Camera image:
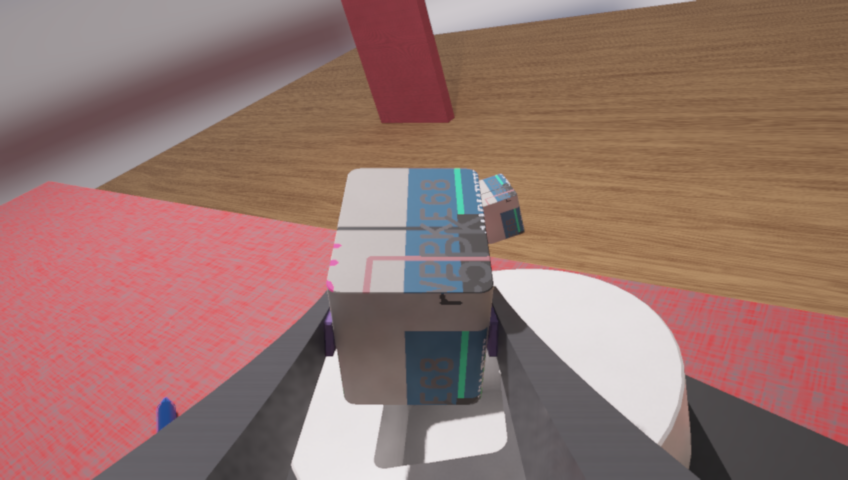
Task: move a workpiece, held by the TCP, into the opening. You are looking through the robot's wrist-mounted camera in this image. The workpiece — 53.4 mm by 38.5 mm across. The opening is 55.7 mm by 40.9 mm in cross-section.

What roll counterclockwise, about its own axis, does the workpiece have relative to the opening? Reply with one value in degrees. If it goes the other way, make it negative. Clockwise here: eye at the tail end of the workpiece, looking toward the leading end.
1

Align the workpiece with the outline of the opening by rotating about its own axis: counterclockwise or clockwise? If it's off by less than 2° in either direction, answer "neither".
neither

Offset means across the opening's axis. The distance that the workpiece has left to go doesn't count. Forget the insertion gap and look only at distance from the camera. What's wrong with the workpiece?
Too close to the camera.

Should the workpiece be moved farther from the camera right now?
Yes

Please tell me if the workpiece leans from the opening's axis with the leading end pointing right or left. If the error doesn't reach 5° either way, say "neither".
left

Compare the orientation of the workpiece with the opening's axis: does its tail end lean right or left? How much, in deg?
12° right

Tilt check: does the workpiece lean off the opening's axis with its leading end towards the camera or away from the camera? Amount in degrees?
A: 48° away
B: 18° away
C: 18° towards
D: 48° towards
B

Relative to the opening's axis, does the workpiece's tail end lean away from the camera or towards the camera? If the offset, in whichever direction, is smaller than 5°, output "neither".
towards

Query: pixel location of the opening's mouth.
(441, 395)

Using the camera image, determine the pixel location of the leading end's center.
(413, 331)

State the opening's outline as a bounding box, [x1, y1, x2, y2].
[371, 336, 508, 471]

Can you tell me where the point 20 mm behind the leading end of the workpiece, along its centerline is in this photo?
(413, 285)

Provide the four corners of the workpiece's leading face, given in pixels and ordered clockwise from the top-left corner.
(359, 273), (469, 273), (482, 405), (342, 405)

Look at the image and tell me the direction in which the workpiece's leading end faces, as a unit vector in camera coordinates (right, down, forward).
[0.00, 0.78, 0.63]

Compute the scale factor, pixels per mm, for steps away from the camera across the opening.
1.9

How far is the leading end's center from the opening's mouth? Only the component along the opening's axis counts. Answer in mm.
28.2 mm

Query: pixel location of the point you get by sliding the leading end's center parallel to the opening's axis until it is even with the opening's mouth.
(436, 400)
